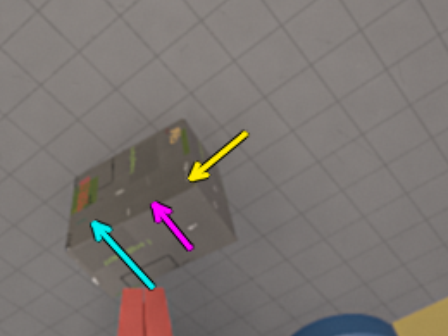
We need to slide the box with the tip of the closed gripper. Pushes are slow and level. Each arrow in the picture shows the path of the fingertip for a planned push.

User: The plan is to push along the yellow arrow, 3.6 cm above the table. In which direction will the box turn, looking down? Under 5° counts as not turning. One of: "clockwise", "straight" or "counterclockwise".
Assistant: straight
